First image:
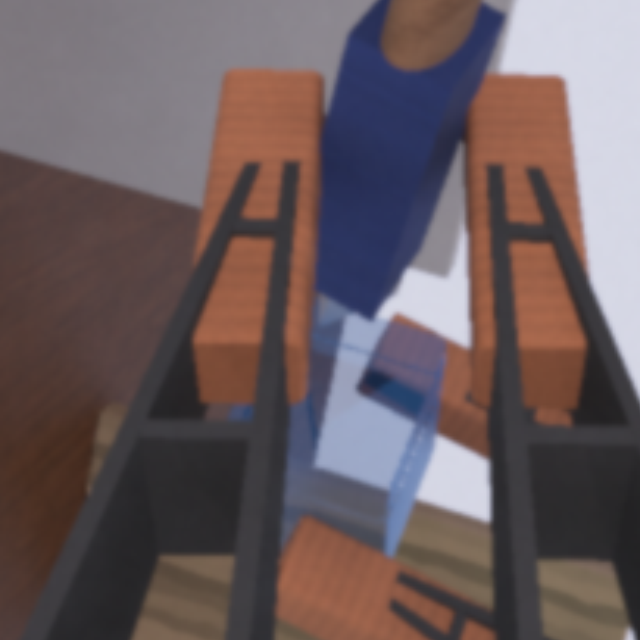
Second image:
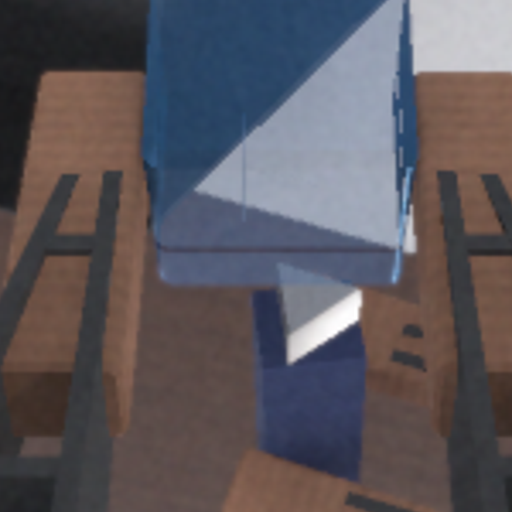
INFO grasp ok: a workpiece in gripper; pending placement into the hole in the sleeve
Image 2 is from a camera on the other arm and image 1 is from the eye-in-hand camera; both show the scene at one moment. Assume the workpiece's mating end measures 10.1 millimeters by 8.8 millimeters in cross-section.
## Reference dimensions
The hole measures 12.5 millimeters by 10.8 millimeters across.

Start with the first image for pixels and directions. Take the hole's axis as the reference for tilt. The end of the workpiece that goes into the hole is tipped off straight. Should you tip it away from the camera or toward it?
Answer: toward

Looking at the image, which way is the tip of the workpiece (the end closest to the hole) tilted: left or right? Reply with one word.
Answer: left

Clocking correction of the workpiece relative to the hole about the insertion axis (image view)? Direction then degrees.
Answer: CCW 8 deg

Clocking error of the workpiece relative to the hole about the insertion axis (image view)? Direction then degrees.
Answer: CW 8 deg

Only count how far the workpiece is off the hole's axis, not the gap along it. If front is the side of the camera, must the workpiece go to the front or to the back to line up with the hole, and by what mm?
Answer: To the back, 3.5 mm.

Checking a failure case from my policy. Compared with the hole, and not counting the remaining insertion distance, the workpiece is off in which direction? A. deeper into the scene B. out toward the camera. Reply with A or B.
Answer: B

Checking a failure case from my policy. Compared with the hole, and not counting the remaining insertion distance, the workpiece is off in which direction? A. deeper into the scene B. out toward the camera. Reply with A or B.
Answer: B
